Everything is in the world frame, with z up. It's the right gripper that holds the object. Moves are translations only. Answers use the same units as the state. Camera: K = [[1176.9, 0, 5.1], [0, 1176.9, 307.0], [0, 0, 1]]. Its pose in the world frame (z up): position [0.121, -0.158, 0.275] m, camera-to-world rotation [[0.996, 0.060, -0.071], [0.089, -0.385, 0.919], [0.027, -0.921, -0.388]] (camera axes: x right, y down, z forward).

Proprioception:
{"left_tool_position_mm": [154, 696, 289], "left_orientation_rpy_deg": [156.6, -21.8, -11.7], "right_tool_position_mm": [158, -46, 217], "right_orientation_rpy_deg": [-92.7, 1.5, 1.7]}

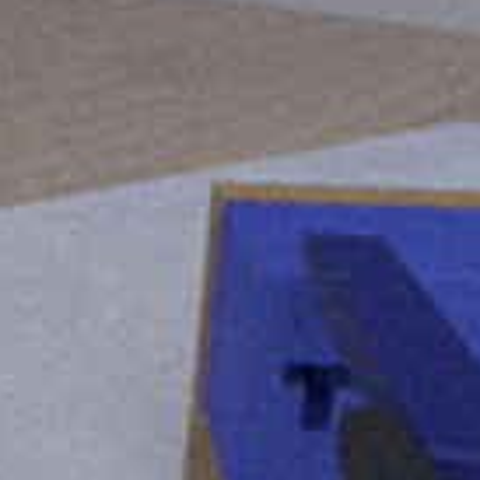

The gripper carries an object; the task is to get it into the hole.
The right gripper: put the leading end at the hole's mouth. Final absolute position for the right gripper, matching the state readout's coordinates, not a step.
[160, -40, 193]
